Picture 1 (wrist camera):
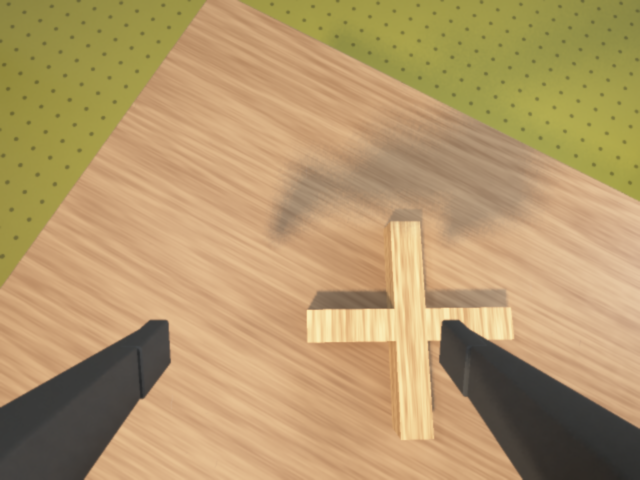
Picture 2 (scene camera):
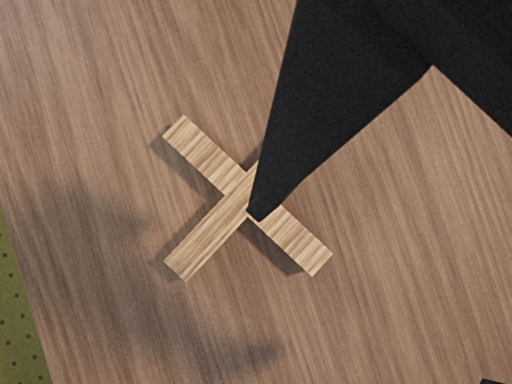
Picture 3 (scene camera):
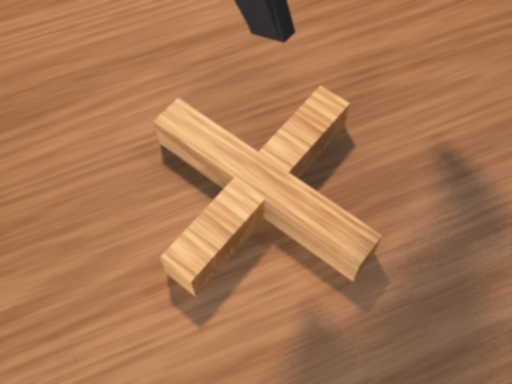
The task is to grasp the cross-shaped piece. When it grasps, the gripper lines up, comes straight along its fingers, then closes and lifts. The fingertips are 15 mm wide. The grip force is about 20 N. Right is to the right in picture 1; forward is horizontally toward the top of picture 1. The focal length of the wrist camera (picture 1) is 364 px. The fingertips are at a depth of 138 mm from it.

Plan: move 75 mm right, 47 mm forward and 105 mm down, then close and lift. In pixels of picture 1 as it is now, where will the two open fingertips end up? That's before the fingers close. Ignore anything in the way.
(341, 257) and (487, 258)

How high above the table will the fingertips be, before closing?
9 mm

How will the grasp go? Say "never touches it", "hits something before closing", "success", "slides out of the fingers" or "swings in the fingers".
success
